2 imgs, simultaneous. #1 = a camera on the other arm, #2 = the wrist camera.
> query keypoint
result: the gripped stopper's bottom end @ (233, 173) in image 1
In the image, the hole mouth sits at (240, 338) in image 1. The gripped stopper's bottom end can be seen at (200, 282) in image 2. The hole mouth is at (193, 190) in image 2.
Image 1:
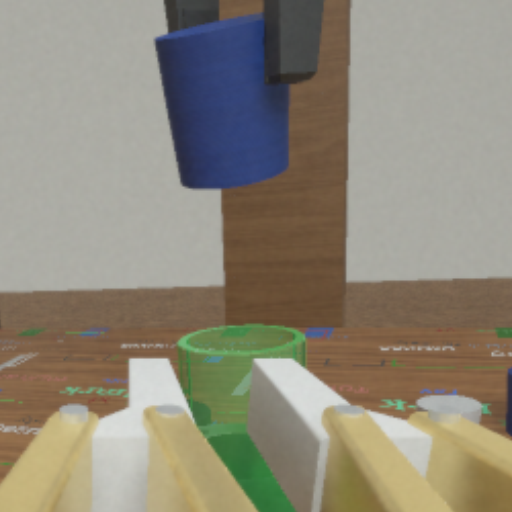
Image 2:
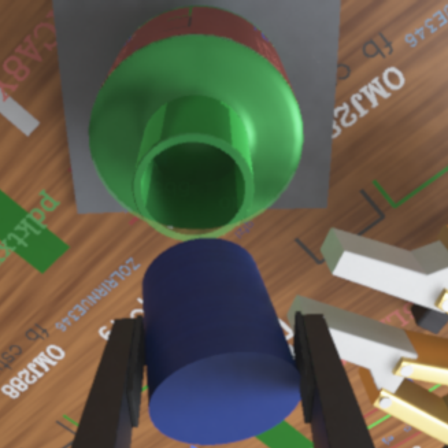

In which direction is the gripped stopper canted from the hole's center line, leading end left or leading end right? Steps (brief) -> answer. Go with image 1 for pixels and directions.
Leading end at (233, 173)
30 mm back along its center line: (222, 46)
If it were straight, that would be at (229, 46)
The difference has a component of 7.2 px left
At about 4.24 px/mm, that's 7.2 / 4.24 = 1.7 mm
Its tail end leans asin(1.7 / 30) = 3° that way, so its leading end points right
So: right
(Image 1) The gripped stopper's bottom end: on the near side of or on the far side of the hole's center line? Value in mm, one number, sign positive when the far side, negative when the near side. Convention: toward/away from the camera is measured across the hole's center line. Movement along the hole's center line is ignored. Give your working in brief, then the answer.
Image 1: leading end at (233, 173), hole at (240, 338)
Image 2: leading end at (200, 282), hole at (193, 190)
Let g be the gap along the axis, d the offset away from image 1's camera, and s the offset to the right in image 1
s ≈ -0.4 mm
In image 1 it looks 42.9 mm out along the axis: 0.97 g + 0.23 d = 42.9
In image 2 it looks 2.7 mm across the axis (right is positive): -0.86 d + 0.5 s = 2.7
Solving: g = 45.0 mm, d = -3.4 mm
So: -3.4
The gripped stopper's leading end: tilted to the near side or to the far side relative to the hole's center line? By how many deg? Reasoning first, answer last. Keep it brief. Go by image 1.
If it were straight, the gripped stopper would be seen about 90° from end-on
It's seen about 76° from end-on
Its tail end leans 90 - 76 = 14° to the near side, so its leading end points to the far side
So: 14 degrees to the far side
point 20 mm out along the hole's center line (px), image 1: (237, 267)
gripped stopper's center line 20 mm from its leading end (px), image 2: (214, 347)
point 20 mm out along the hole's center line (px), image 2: (191, 223)
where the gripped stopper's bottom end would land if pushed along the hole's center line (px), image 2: (201, 196)
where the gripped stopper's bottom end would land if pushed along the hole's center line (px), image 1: (238, 341)
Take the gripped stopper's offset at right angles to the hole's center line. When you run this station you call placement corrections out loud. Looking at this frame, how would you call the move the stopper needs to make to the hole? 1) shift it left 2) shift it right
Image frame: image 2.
1
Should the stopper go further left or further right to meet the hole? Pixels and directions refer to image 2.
left
